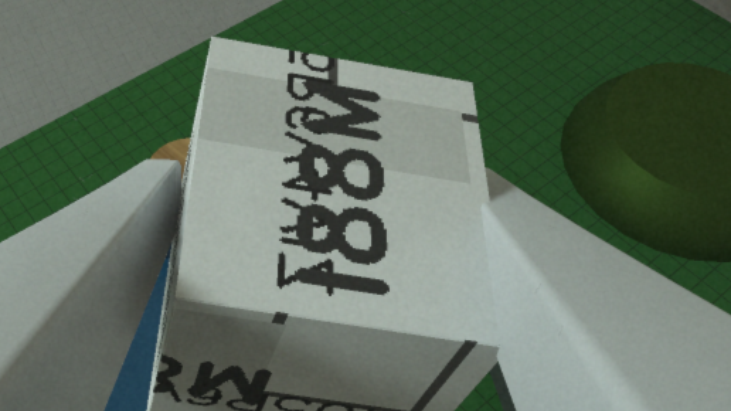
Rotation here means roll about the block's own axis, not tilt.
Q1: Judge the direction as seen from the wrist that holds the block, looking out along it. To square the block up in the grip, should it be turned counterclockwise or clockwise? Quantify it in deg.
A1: Counterclockwise, 13°
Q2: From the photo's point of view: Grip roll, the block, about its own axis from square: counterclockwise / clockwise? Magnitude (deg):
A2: Clockwise, 13°
